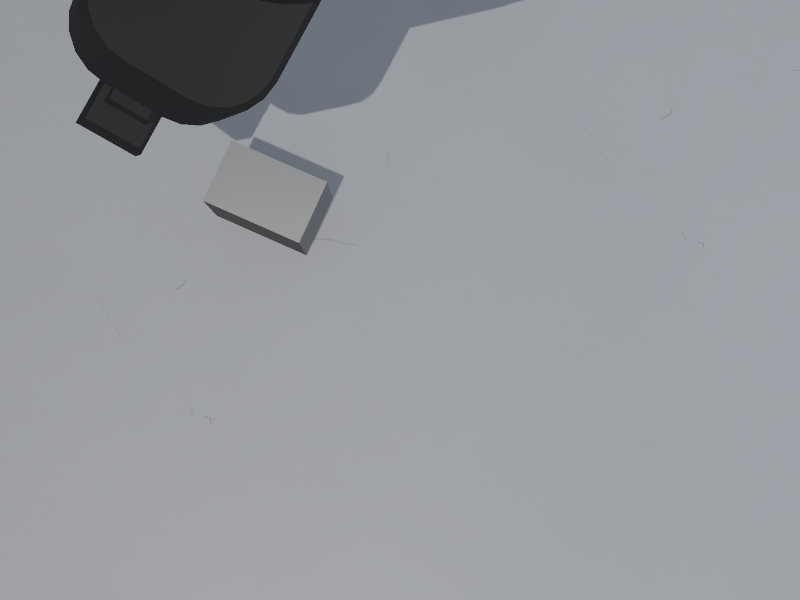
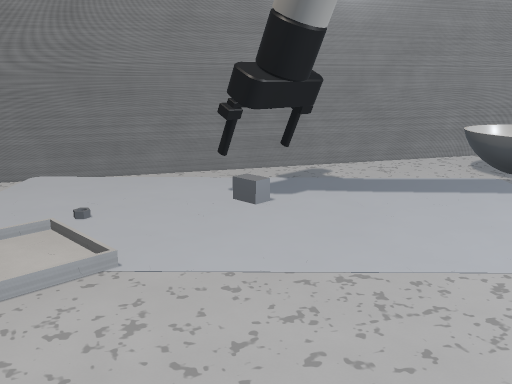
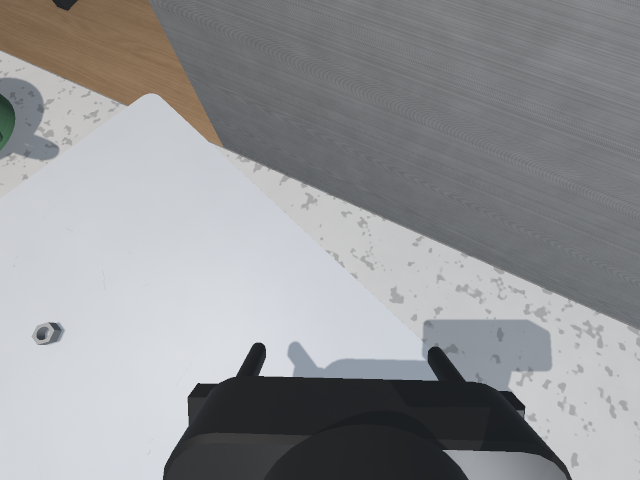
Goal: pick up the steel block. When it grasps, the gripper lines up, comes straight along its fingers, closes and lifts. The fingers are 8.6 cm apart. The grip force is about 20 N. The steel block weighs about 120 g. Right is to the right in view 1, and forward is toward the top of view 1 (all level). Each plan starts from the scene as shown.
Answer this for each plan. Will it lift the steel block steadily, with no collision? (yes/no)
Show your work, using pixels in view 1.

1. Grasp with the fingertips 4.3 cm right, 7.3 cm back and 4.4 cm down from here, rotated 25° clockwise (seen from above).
Open fingertips: (241, 320) and (451, 158)
Their height above the table: -0.2 cm
Way in: a finger hits the table at (474, 166).
Answer: no

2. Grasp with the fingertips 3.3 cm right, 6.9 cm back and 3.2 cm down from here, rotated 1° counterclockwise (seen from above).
Open fingertips: (253, 343) and (376, 99)
Their height above the table: 1.0 cm
Way in: clear.
The fingers overlap it by 1.2 cm from their tips.
Width at the pads: 2.0 cm
Once gripped, the pads press on it head-on.
Weight: about 120 g
Center of mass: (270, 199)
The pads can hold that.
Answer: yes

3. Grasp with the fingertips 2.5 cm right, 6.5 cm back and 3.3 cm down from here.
Open fingertips: (226, 330) and (353, 90)
Their height above the table: 0.9 cm
Way in: clear.
The fingers overlap it by 1.7 cm from their tips.
Width at the pads: 2.0 cm
Once gripped, the pads press on it head-on.
Weight: about 120 g
Center of mass: (270, 199)
The pads can hold that.
Answer: yes

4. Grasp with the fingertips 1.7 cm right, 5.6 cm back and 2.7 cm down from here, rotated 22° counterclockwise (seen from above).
Open fingertips: (249, 312) and (278, 41)
Their height above the table: 1.4 cm
Way in: clear.
The fingers overlap it by 1.2 cm from their tips.
Width at the pads: 2.2 cm
Once gripped, the pads press on it about 10° from head-on.
Weight: about 120 g
Center of mass: (270, 199)
The pads can hold that.
Answer: yes

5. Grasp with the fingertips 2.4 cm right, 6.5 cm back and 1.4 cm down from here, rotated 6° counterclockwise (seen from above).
Open fingertips: (225, 330) and (331, 63)
Their height above the table: 2.7 cm
Way in: clear.
Between the pads: nothing. They close 0.2 cm short of it.
Answer: no
